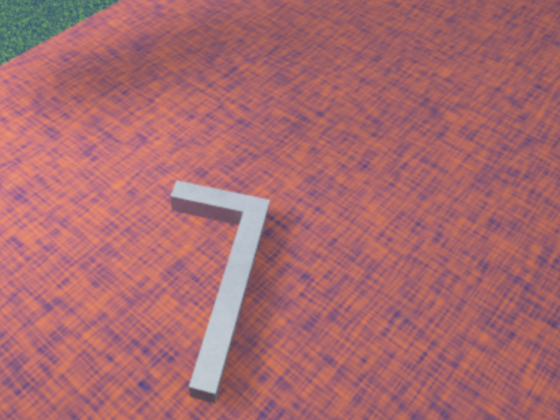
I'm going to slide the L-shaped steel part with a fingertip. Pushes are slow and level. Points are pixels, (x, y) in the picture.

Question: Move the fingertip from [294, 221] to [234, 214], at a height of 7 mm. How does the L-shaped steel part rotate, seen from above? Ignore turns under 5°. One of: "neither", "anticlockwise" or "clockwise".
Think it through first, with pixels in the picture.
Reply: In the picture, it goes mostly left.
The center of mass is at [226, 264].
The push's line passes above the center of mass.
Pushing left, above the center of mass, turns it counterclockwise.
Answer: anticlockwise
